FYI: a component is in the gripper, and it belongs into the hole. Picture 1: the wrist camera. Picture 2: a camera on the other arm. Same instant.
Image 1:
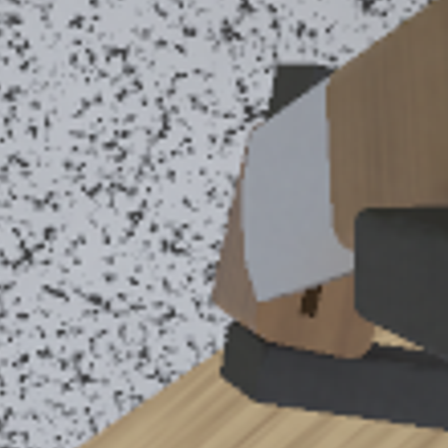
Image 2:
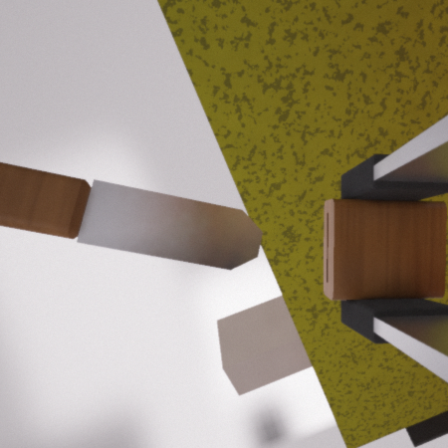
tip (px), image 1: (245, 224)
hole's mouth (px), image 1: (324, 239)
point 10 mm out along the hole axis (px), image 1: (341, 245)
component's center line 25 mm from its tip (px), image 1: (293, 199)
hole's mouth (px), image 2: (327, 247)
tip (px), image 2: (260, 244)
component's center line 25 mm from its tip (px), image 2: (184, 229)
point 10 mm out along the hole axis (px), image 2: (295, 247)
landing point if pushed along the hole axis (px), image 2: (319, 244)
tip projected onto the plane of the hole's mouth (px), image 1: (218, 213)

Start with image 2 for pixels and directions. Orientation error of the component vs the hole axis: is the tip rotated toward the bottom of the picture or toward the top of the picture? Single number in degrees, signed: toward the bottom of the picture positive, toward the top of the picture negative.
+11

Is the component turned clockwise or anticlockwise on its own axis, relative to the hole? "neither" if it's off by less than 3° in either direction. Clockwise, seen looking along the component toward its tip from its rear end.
anticlockwise

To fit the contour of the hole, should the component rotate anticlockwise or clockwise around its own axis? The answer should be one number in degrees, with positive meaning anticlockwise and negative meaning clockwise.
-13

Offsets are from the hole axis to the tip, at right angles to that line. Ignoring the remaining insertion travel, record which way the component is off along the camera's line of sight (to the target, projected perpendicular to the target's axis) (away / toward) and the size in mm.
Away, 15.4 mm

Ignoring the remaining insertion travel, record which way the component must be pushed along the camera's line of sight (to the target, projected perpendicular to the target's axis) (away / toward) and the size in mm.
Toward, 15.4 mm

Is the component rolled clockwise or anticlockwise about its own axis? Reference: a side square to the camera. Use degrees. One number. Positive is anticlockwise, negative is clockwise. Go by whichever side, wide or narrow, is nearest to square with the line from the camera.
+12

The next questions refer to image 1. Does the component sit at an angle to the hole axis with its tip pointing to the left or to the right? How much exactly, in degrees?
left, 2°

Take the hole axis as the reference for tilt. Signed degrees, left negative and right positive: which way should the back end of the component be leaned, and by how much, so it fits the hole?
-2°
